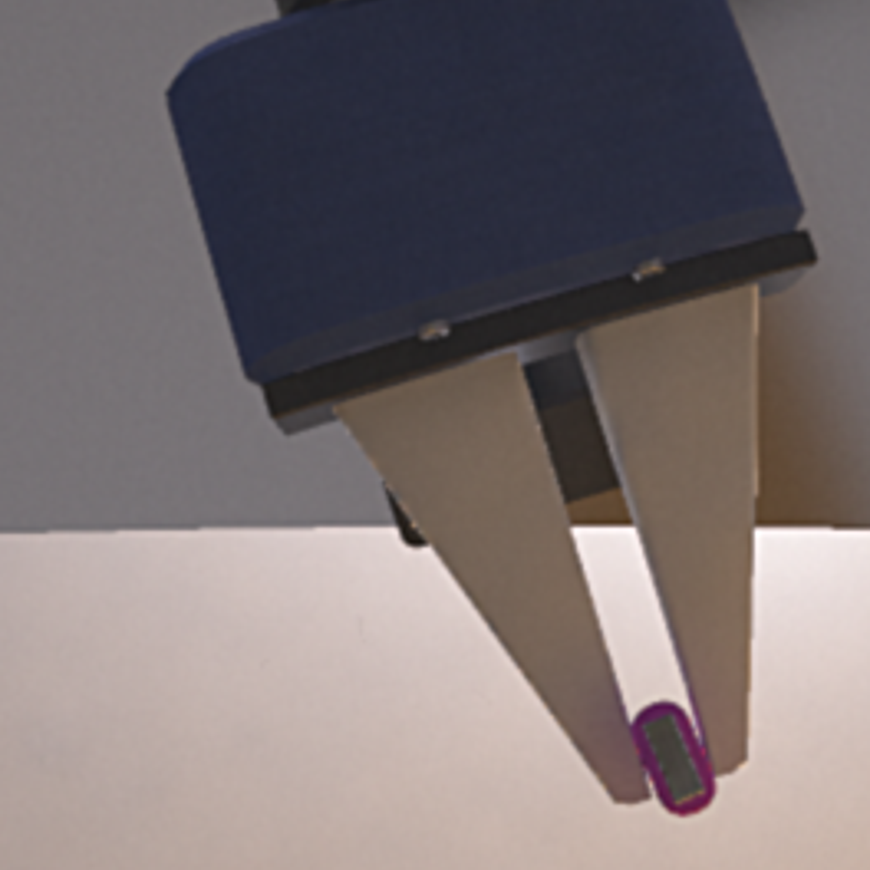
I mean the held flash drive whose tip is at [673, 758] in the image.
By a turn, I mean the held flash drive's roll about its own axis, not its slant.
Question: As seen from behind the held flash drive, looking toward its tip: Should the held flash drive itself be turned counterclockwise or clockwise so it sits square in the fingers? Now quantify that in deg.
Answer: counterclockwise, 5.3 degrees
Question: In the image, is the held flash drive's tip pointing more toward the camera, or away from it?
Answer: toward
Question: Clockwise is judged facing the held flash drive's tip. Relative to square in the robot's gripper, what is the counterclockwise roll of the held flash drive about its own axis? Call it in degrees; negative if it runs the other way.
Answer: 5.3
